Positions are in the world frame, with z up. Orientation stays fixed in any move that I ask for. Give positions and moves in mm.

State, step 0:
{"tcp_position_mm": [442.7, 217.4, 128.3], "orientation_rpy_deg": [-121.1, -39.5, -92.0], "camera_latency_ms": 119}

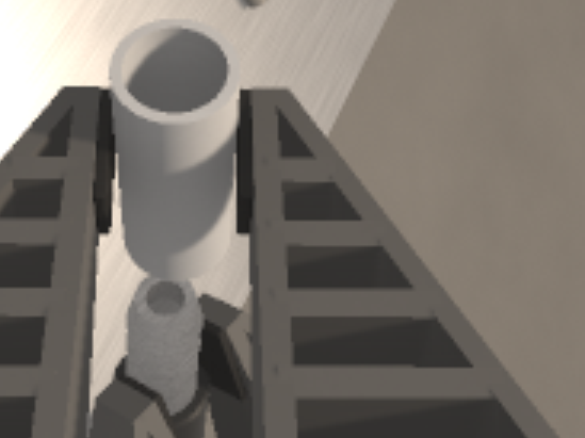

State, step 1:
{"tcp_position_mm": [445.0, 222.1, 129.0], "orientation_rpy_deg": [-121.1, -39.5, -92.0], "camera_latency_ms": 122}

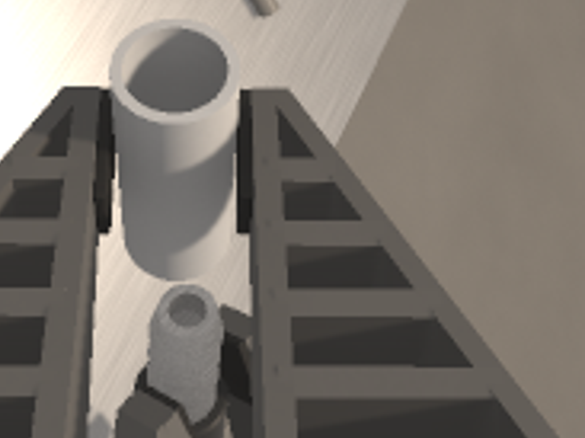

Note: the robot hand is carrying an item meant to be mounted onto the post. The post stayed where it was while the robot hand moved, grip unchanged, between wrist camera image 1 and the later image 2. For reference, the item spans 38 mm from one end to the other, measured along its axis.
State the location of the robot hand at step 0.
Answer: [442.7, 217.4, 128.3]

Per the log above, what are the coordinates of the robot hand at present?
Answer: [445.0, 222.1, 129.0]

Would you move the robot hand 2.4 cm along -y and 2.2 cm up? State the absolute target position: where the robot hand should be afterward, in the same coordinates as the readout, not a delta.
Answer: [445.0, 198.1, 151.0]

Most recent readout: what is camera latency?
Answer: 122 ms
